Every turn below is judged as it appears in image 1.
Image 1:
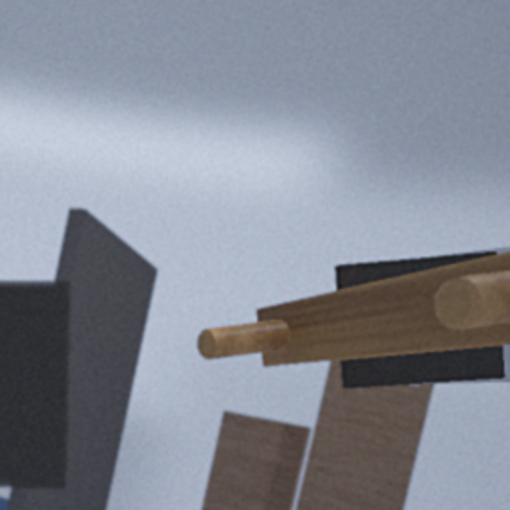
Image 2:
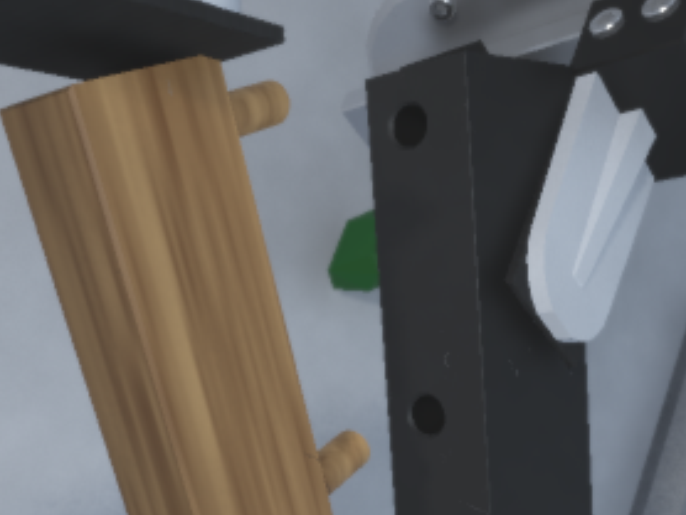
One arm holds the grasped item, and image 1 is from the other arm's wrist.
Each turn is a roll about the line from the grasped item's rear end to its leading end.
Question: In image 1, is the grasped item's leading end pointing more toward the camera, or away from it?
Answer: toward
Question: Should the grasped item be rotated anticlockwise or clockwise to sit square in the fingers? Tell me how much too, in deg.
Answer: anticlockwise, 2°
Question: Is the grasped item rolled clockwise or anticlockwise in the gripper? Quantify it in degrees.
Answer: clockwise, 2°
